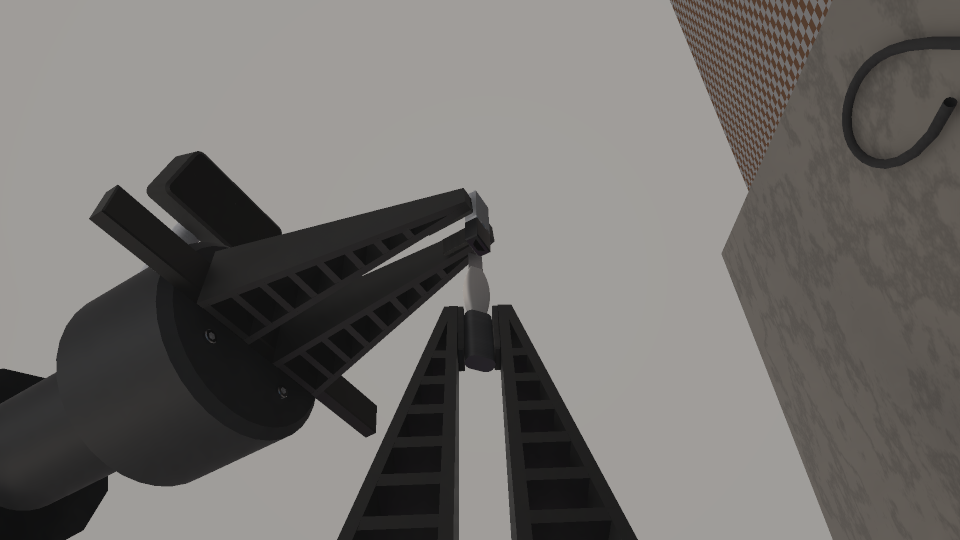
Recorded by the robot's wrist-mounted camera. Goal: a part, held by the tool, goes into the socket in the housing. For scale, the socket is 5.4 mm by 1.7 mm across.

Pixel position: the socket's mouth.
(478,246)

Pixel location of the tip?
(474,255)

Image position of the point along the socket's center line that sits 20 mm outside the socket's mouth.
(479,291)

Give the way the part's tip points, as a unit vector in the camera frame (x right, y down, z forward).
[-0.05, -0.58, 0.81]

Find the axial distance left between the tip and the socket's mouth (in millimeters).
3.6

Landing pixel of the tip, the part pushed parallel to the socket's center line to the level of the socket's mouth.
(474,248)

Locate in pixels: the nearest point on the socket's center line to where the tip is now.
(478,254)

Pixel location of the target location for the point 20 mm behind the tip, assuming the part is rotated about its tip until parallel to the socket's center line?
(475,302)

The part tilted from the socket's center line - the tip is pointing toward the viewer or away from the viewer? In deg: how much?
7 deg away

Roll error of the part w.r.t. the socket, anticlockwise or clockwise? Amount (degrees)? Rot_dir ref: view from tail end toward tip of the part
39 deg anticlockwise

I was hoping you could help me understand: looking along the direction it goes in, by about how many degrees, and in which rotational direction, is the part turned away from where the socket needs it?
39° counterclockwise
